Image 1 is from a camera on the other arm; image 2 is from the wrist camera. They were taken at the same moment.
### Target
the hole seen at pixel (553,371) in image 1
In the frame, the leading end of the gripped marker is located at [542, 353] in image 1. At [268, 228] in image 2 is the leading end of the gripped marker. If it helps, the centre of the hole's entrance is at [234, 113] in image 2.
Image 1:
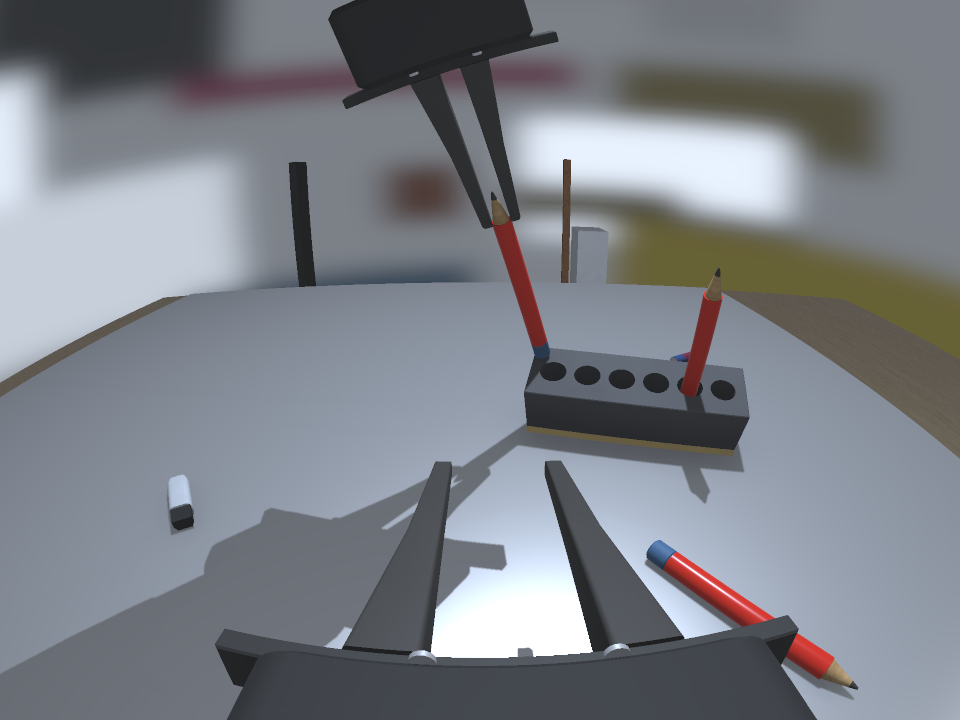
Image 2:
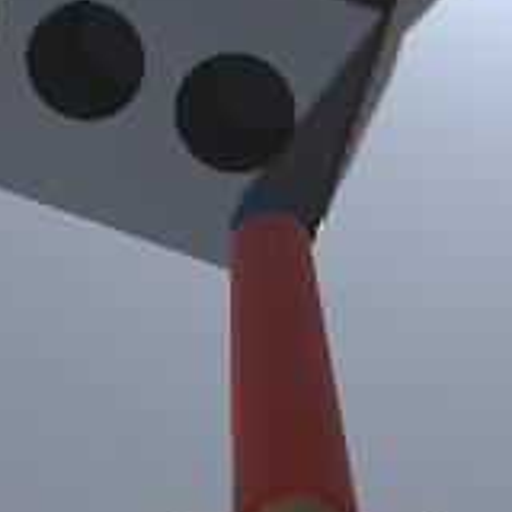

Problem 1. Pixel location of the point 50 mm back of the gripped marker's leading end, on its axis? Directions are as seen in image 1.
[527, 304]
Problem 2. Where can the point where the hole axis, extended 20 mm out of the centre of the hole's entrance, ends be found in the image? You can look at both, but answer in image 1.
[552, 352]
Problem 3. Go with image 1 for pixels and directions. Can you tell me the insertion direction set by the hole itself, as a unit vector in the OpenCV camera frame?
[0.13, 0.71, 0.69]
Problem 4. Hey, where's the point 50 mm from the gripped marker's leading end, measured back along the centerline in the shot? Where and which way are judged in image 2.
[277, 324]
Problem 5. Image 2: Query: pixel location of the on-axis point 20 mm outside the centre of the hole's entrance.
[213, 138]
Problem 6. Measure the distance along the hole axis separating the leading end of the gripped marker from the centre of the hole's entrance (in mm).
1.9 mm
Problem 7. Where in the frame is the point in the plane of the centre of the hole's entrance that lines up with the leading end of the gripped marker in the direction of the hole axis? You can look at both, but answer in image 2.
[269, 225]
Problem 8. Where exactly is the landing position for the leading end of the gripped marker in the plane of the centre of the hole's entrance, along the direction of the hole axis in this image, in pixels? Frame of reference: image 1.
[542, 355]
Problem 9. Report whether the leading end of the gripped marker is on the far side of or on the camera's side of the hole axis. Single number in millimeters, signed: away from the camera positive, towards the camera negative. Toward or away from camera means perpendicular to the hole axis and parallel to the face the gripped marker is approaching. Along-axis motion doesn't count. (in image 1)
17.8
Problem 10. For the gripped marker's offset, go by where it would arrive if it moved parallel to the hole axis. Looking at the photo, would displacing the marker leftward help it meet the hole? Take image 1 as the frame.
No
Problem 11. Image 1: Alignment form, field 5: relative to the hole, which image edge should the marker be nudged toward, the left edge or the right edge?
Right edge
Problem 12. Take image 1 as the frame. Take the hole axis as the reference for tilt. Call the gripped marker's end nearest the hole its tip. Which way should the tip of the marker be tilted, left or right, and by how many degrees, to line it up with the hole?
Left, 10 degrees
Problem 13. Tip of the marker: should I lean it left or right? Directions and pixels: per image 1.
Left.
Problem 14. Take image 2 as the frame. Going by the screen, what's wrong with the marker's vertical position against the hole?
It's low
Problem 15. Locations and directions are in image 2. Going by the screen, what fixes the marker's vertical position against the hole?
Bring it higher
